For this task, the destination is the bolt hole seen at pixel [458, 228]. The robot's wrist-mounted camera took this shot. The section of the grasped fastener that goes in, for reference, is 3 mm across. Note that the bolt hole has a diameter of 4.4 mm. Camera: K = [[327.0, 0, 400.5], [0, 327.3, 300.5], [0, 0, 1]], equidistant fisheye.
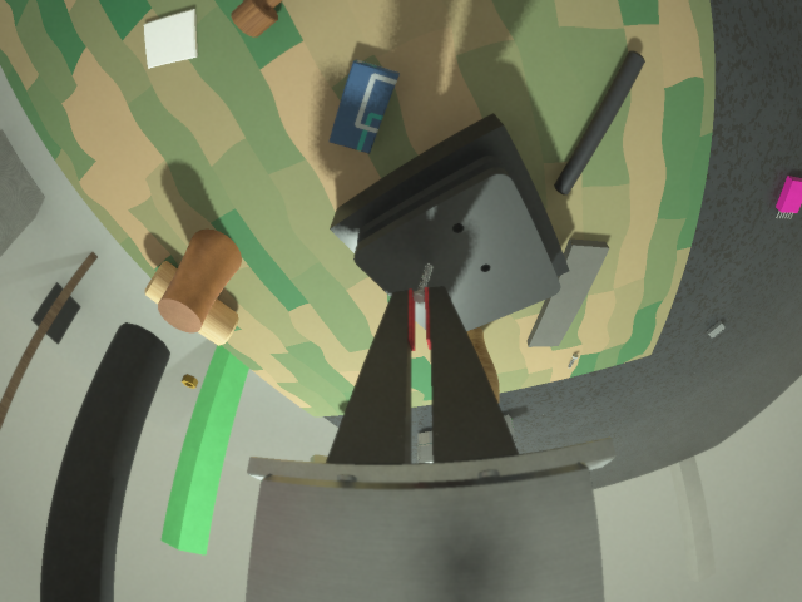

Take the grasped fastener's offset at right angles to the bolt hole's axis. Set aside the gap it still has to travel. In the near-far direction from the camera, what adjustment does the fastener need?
Move it nearer the camera.
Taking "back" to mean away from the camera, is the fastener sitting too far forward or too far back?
too far back
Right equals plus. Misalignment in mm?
-13 mm
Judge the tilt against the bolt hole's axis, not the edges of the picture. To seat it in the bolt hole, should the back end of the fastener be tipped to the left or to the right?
right
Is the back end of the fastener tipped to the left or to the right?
left
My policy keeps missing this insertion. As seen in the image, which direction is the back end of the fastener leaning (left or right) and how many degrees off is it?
Left, 14 degrees
